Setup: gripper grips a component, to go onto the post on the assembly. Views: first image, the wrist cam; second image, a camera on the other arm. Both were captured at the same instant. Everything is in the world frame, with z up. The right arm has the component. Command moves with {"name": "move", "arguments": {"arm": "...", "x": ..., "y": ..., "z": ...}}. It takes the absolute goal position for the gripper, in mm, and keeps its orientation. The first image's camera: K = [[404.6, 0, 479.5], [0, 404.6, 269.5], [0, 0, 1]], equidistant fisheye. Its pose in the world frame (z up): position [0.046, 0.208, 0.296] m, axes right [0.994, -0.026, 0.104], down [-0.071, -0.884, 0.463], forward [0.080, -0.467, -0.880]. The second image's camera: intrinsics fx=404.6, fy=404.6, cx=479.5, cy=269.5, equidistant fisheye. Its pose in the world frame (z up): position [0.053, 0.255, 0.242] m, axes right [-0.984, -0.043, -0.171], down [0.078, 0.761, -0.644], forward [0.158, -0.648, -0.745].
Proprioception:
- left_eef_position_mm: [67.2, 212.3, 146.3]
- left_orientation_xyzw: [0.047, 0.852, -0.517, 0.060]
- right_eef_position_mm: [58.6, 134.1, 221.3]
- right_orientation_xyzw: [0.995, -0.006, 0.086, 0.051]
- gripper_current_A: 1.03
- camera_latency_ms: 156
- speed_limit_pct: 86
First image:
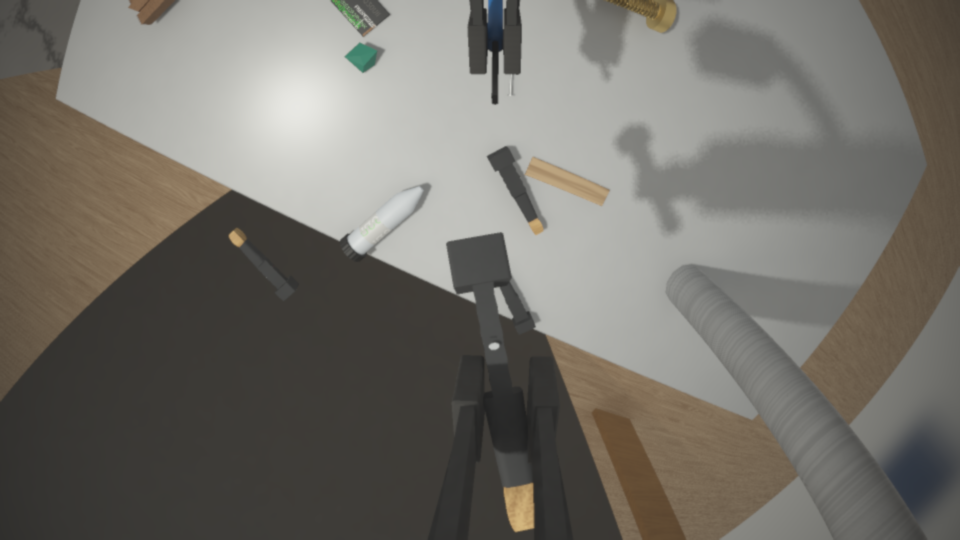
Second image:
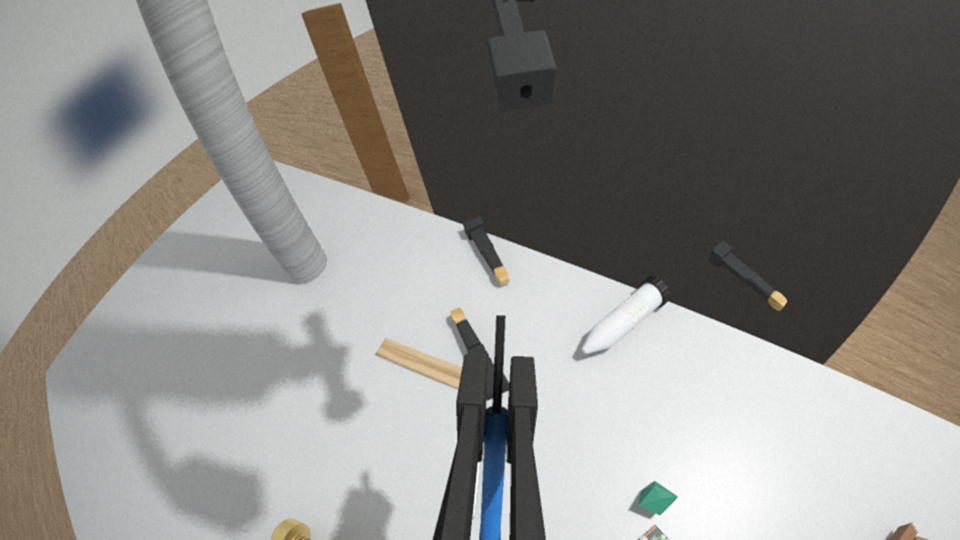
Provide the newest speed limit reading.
86%
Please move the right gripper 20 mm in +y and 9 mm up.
{"name": "move", "arguments": {"arm": "right", "x": 58.6, "y": 154.1, "z": 230.3}}
